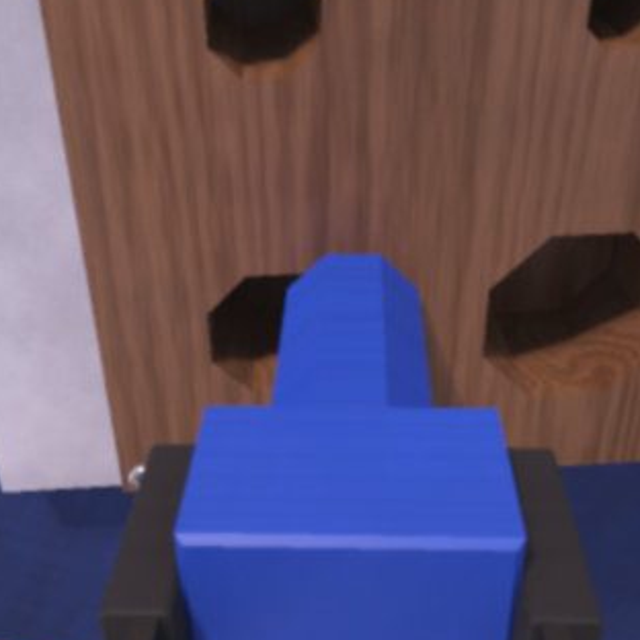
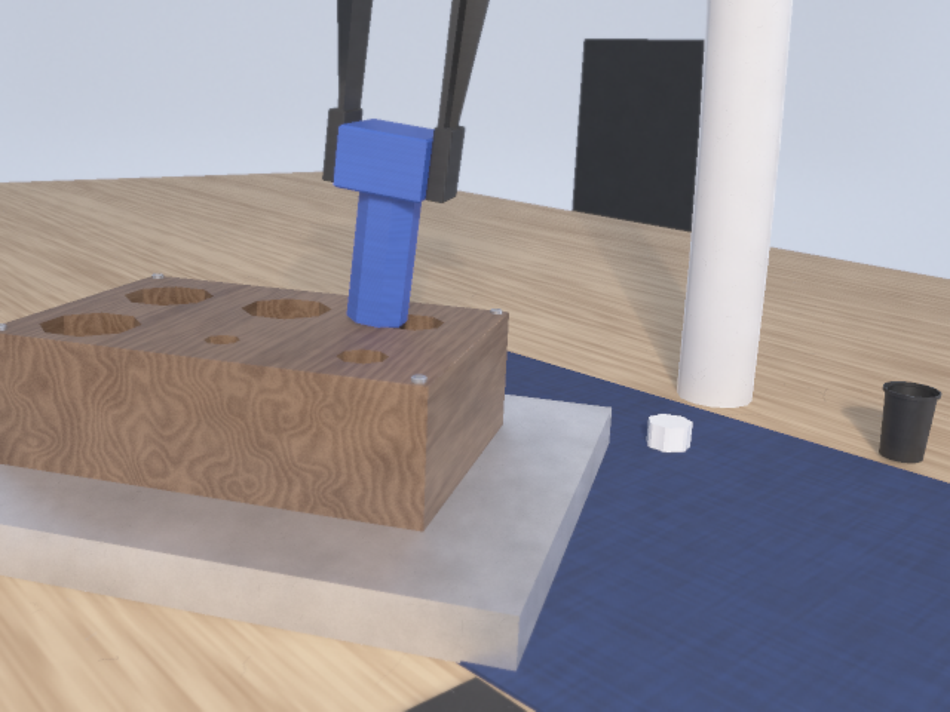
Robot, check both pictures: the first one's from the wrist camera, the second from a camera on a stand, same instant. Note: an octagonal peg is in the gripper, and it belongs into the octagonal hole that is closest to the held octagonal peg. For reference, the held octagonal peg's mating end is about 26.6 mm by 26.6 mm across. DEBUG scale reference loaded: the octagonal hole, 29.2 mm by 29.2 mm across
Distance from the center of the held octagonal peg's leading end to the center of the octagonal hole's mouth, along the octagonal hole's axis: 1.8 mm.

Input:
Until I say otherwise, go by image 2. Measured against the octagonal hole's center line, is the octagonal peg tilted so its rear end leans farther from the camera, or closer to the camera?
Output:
Closer
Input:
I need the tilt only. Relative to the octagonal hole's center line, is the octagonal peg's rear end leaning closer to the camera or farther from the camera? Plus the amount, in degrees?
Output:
4.0° closer
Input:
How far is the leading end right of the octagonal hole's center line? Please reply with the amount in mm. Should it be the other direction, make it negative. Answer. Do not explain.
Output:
-16.6
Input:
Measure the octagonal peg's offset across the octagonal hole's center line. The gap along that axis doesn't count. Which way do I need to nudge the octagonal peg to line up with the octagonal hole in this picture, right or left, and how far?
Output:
Right, 16.6 mm
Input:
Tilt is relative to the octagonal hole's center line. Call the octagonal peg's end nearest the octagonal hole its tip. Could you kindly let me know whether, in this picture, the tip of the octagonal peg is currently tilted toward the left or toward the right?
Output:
The tip is tilted toward the left.
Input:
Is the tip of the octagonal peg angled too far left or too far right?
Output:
Too far left
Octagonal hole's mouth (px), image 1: [278, 335]
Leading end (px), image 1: [352, 312]
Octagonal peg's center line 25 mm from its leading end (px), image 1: [351, 378]
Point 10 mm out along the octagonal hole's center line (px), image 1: [280, 361]
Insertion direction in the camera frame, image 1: [-0.07, -0.54, 0.84]
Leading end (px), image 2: [376, 317]
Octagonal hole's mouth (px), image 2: [411, 322]
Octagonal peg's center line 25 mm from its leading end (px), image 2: [382, 267]
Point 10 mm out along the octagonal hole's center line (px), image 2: [412, 301]
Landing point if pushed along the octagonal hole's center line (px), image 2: [376, 321]
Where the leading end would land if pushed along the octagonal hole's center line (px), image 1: [351, 308]
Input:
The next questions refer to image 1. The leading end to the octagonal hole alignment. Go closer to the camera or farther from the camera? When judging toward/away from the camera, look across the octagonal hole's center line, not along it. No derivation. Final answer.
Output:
Farther
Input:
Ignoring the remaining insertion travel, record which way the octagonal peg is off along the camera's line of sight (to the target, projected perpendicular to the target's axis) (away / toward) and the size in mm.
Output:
Toward, 4.3 mm
